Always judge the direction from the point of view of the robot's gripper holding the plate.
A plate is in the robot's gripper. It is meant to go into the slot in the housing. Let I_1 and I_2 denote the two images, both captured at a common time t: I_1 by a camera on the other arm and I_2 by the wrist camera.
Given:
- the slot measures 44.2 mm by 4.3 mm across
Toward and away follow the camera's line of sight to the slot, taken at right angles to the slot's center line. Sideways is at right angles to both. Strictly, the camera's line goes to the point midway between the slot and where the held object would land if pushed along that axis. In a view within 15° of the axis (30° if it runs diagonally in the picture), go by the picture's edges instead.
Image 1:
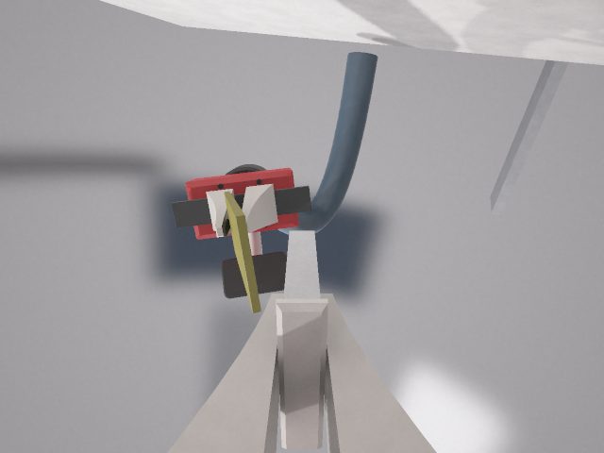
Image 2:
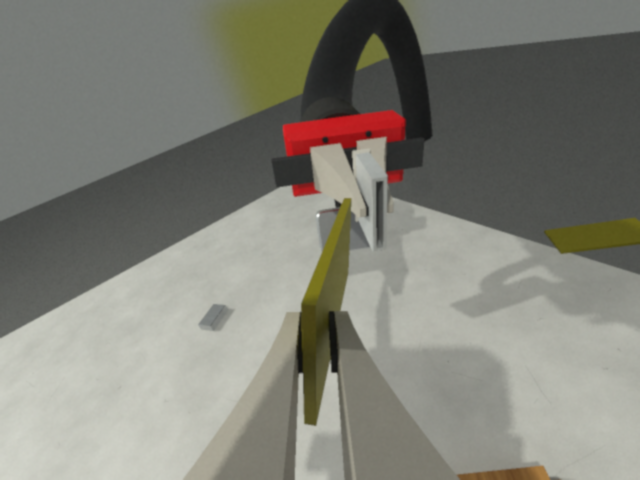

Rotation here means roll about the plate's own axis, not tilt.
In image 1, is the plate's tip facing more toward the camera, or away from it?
toward
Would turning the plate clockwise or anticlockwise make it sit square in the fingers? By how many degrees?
anticlockwise, 1°
